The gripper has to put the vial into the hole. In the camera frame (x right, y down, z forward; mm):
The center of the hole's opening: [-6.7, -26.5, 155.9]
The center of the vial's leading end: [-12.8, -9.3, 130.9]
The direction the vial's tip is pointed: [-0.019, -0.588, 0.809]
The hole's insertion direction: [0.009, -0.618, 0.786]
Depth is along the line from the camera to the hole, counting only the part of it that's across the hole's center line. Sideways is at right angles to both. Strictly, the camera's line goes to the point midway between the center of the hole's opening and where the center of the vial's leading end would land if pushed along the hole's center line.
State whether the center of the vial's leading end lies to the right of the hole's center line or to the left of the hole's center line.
Left
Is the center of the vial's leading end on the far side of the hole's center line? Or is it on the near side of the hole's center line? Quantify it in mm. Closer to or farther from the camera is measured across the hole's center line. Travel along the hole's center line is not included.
Near side, 1.0 mm
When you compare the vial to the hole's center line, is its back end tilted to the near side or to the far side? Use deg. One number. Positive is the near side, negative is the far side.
2
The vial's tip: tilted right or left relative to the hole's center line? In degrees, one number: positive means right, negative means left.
-1
